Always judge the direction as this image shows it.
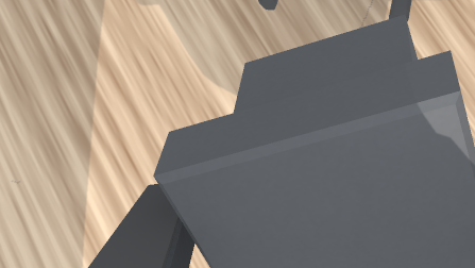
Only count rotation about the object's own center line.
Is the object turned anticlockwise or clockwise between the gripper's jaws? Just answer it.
anticlockwise
